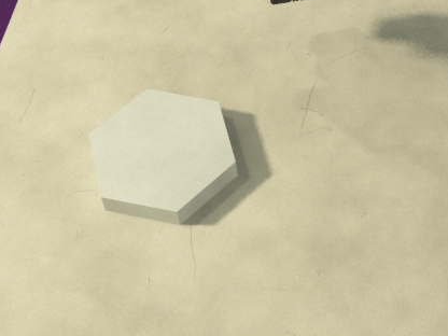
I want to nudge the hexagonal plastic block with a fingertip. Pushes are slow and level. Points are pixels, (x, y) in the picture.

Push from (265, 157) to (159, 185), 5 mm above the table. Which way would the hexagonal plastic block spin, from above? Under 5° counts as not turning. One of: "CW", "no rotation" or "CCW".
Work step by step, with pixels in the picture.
In the picture, it goes mostly left.
The center of mass is at (163, 154).
The push's line passes below the center of mass.
Pushing left, below the center of mass, turns it clockwise.
Answer: CW
